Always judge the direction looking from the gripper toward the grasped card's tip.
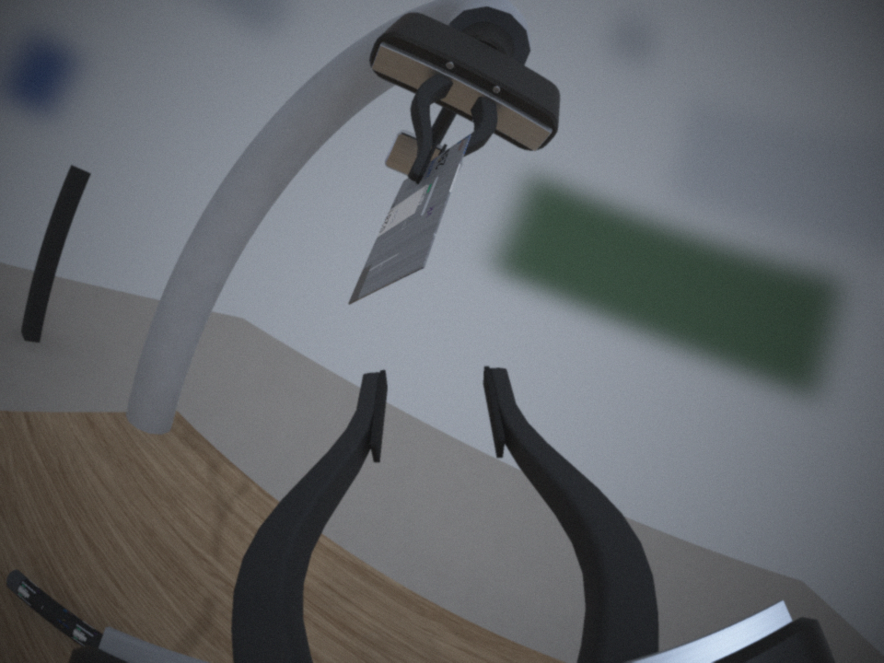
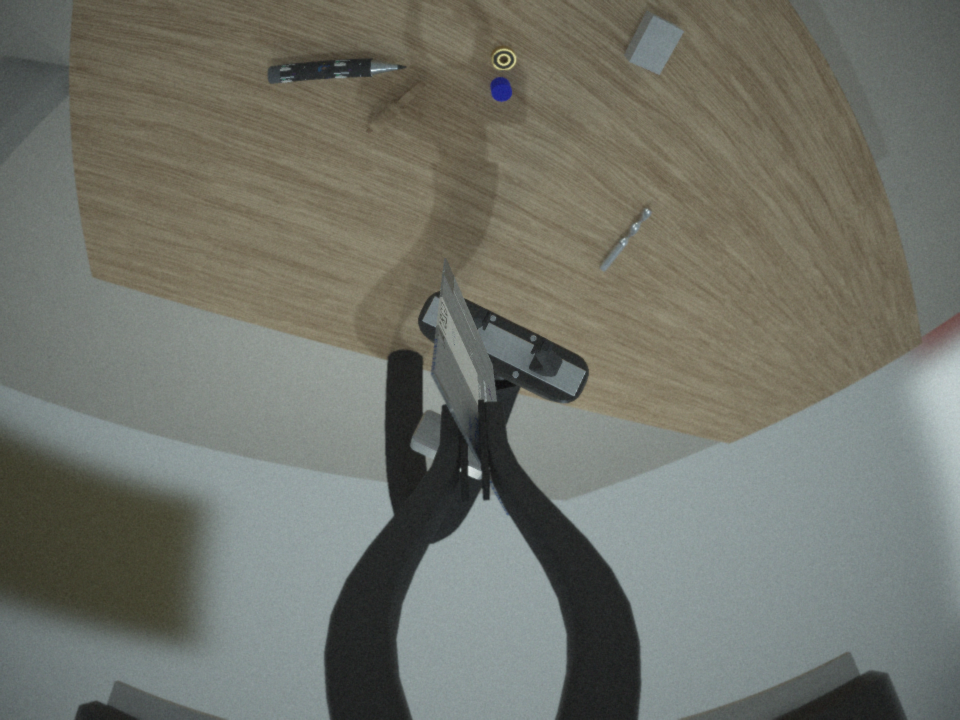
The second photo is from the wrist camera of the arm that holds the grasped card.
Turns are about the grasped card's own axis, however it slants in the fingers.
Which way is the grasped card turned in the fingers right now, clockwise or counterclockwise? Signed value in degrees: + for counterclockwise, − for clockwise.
20
